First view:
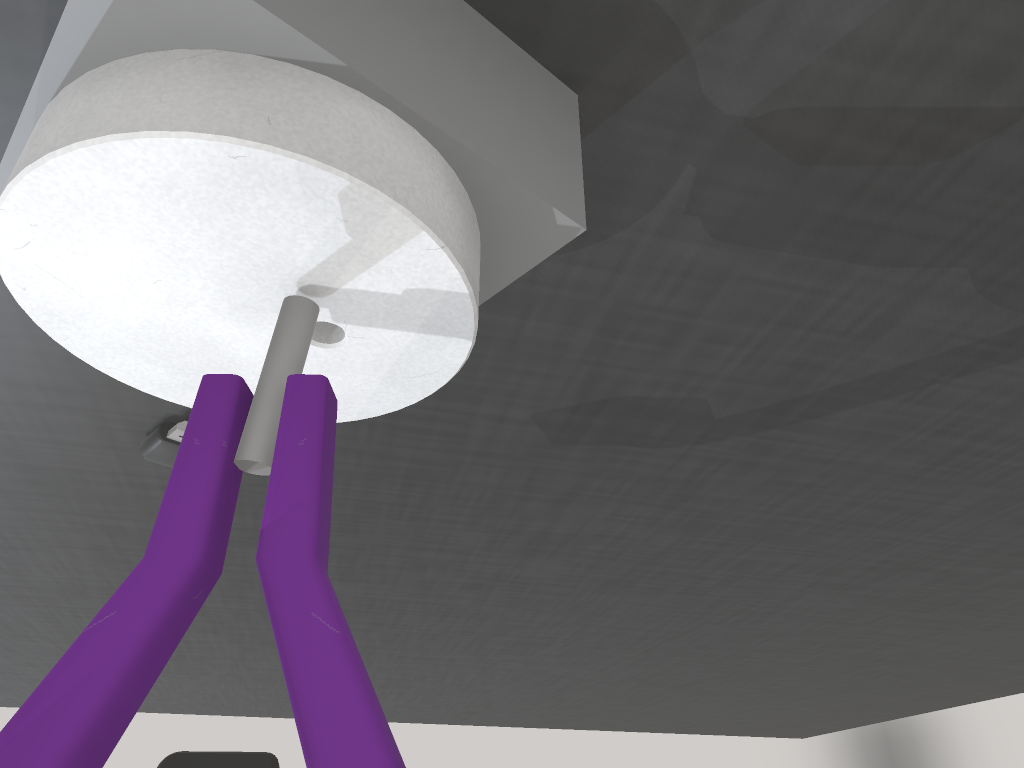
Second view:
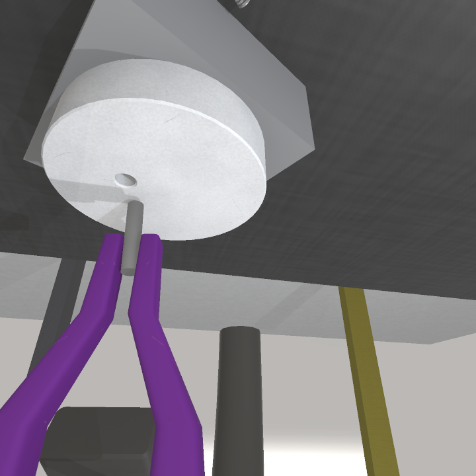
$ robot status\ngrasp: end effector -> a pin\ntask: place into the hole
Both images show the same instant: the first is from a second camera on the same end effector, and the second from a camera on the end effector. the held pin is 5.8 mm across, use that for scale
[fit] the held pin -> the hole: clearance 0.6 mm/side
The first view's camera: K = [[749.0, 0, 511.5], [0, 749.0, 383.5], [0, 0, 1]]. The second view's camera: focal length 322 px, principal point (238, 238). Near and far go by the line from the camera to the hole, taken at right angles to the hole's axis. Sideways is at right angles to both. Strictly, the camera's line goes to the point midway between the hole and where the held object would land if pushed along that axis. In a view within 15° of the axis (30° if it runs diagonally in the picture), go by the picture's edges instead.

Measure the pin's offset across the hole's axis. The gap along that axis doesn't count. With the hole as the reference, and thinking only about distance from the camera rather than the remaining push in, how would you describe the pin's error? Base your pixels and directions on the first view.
Closer to the camera than the target
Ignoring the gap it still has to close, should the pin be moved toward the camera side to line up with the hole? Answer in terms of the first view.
No
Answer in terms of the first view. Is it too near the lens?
Yes
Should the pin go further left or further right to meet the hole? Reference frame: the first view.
right
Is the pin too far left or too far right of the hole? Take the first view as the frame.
left
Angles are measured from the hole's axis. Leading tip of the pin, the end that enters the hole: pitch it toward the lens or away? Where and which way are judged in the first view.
Away
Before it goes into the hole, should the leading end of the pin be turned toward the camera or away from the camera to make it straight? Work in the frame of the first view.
away
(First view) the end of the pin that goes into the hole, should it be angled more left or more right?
left
